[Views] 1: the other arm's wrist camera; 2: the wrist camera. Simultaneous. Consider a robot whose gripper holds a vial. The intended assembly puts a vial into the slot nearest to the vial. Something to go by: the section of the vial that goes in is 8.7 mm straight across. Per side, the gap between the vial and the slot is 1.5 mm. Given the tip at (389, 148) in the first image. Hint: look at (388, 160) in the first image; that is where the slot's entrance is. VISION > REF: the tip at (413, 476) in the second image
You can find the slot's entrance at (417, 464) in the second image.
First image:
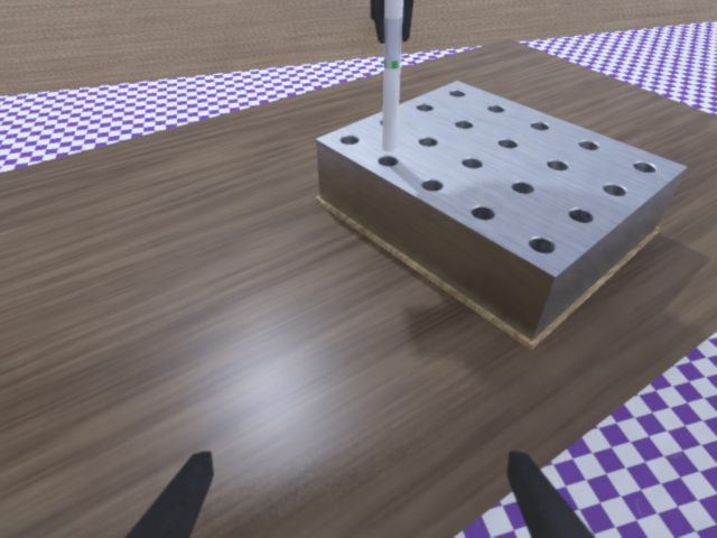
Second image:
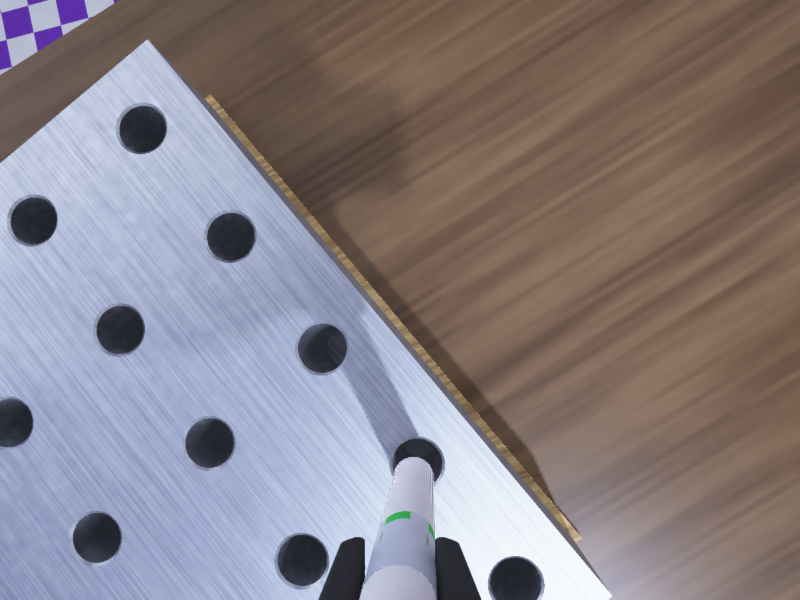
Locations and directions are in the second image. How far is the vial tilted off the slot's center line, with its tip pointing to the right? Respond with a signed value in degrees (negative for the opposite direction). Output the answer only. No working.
0
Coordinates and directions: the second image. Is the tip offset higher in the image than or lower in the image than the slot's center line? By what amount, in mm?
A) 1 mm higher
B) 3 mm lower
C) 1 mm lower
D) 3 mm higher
C
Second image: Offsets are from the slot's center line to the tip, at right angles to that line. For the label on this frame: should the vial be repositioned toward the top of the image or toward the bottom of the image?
Top
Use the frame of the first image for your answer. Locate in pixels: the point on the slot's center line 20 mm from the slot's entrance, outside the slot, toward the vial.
(389, 129)
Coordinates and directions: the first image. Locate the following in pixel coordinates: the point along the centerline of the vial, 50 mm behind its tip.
(392, 60)
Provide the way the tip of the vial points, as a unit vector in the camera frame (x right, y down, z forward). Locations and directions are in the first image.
[0.01, 0.73, 0.68]
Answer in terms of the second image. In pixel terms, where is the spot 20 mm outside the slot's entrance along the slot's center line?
(414, 483)
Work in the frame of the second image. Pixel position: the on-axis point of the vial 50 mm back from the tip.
(404, 547)
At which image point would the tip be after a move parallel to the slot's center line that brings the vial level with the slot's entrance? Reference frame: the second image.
(414, 469)
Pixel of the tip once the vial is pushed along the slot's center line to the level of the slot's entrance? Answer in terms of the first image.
(389, 159)
